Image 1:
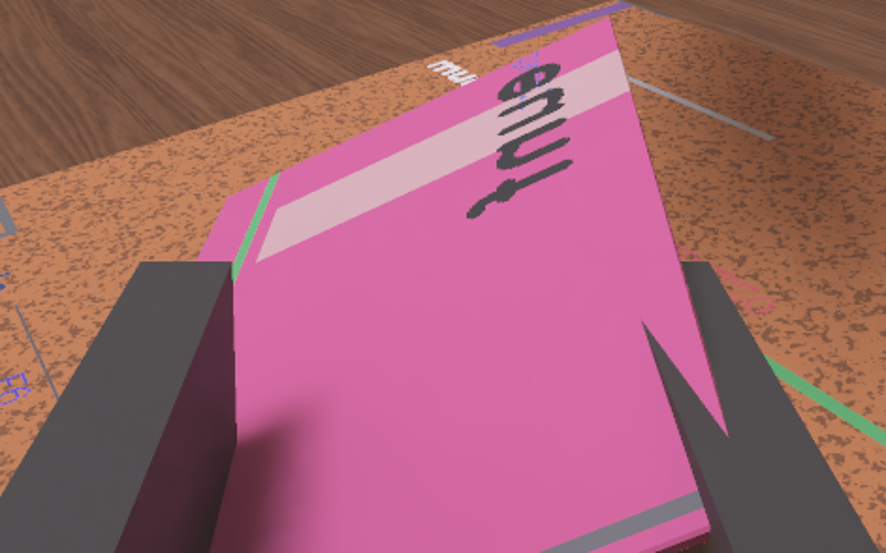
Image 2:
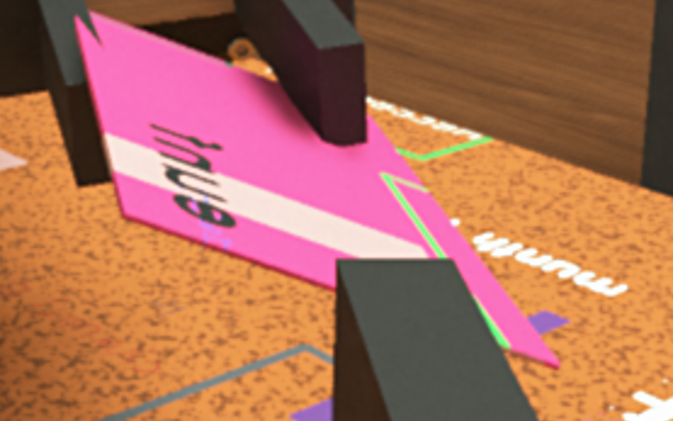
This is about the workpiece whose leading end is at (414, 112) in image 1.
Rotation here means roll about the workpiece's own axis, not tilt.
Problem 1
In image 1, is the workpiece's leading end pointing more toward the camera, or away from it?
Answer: away
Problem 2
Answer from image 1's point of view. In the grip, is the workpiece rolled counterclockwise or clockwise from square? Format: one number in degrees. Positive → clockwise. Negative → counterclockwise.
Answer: -28
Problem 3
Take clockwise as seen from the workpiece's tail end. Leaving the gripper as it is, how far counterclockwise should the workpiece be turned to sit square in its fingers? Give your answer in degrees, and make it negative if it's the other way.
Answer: -28
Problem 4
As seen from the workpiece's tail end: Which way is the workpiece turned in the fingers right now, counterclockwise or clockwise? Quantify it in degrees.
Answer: 28 degrees counterclockwise
